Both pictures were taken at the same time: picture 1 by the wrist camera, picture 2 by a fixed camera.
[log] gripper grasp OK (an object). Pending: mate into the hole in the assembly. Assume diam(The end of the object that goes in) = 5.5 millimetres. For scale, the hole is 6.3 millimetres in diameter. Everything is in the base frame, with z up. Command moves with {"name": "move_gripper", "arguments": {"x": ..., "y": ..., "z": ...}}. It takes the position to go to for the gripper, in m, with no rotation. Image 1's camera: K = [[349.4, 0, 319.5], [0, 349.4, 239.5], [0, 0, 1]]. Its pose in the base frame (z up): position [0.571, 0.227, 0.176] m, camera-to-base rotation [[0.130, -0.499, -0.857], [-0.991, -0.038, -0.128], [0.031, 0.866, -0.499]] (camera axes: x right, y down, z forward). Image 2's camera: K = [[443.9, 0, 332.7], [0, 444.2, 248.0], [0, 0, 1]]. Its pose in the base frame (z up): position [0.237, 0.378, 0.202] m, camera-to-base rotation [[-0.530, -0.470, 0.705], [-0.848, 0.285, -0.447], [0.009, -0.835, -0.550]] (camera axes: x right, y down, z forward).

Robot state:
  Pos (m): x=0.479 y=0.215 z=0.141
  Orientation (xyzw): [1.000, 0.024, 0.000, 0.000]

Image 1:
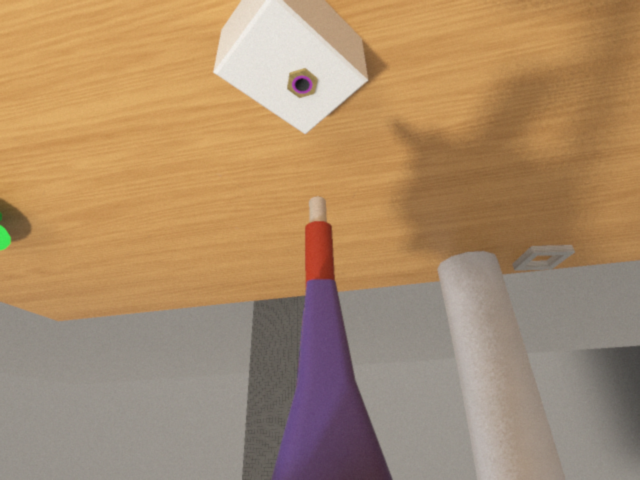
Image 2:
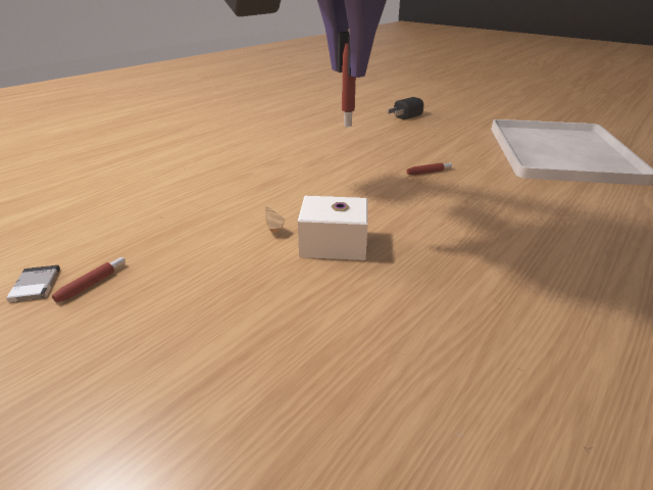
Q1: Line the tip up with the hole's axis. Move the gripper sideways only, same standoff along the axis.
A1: {"name": "move_gripper", "arguments": {"x": 0.479, "y": 0.220, "z": 0.141}}
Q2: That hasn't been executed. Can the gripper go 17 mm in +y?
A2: {"name": "move_gripper", "arguments": {"x": 0.479, "y": 0.232, "z": 0.141}}
